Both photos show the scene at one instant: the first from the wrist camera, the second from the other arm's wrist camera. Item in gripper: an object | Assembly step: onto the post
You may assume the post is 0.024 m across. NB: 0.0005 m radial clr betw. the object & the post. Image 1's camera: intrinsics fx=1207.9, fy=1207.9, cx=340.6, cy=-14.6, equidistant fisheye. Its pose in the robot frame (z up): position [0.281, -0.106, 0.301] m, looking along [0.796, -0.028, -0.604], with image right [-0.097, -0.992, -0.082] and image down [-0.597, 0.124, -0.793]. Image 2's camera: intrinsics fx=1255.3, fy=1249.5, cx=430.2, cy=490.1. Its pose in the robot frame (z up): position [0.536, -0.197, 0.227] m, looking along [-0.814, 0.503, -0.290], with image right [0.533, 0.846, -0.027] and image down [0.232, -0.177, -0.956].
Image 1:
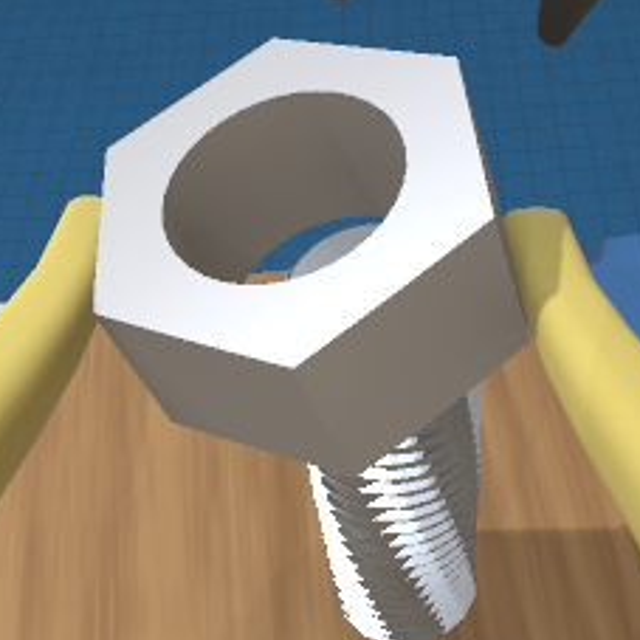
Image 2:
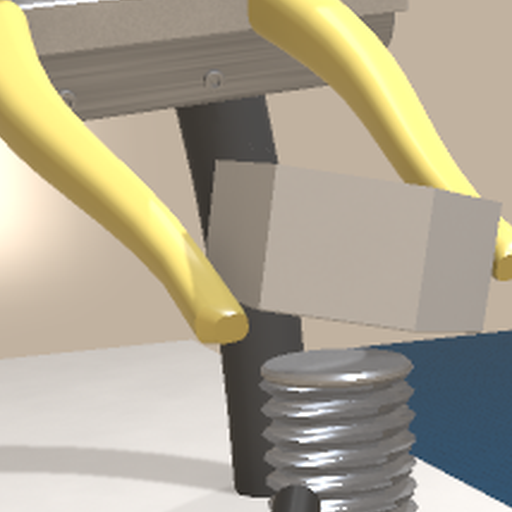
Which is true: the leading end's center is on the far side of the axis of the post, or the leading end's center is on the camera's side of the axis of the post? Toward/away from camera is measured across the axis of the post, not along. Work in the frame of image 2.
Far side
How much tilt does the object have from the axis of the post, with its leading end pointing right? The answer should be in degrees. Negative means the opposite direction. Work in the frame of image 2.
-10
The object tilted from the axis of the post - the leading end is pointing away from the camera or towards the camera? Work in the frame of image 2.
Towards
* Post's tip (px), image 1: (378,293)
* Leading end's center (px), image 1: (339,304)
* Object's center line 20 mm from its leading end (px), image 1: (282,184)
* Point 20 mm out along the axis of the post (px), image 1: (366,175)
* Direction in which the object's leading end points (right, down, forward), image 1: [0.27, 0.76, 0.59]
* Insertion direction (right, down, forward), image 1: [0.08, 0.79, 0.60]
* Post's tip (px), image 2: (336,361)
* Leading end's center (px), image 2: (342,313)
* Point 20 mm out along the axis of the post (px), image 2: (329,228)
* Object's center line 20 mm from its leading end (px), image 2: (359,184)
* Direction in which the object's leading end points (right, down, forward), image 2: [-0.14, 0.97, 0.20]
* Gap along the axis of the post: 6.3 mm
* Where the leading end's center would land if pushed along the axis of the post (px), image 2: (344,352)
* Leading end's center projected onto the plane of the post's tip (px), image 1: (344,337)
